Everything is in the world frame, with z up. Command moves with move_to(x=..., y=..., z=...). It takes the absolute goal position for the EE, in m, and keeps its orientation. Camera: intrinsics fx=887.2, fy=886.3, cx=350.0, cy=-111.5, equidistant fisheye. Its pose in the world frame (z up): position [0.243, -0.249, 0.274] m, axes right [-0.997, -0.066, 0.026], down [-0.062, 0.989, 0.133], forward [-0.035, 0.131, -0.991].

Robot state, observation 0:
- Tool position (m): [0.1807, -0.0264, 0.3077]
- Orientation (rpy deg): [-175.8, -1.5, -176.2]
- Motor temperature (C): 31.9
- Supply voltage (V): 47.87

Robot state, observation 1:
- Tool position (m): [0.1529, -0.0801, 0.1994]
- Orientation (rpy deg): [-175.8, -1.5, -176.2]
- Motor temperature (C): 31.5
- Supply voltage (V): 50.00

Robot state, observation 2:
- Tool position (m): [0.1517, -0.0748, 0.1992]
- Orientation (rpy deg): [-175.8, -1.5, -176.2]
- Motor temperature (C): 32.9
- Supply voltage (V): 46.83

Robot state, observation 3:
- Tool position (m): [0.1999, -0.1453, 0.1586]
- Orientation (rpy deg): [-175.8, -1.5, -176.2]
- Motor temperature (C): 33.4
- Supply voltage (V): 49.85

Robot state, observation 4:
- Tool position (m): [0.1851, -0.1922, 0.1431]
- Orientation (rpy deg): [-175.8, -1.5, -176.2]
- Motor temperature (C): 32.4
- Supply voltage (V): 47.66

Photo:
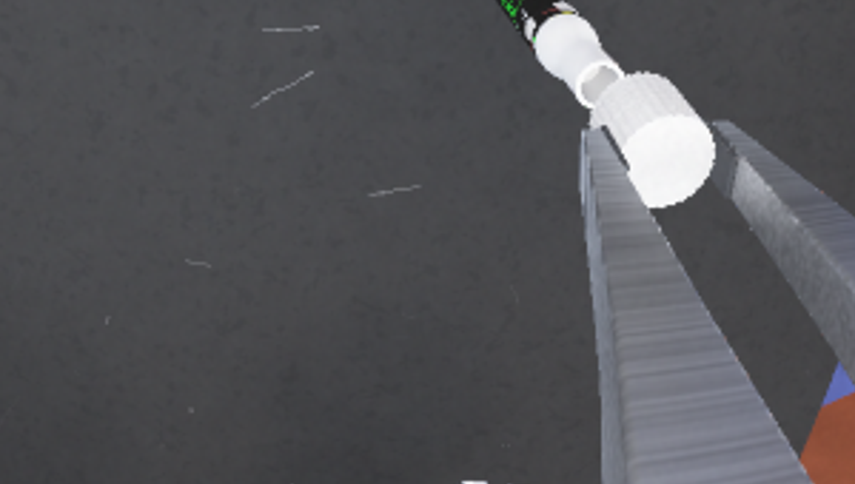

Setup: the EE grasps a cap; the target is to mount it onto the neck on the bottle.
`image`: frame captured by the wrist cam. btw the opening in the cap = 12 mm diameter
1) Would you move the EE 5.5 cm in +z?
move_to(x=0.1851, y=-0.1922, z=0.1981)
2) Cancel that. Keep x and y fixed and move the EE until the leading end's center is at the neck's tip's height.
move_to(x=0.1851, y=-0.1922, z=0.1247)
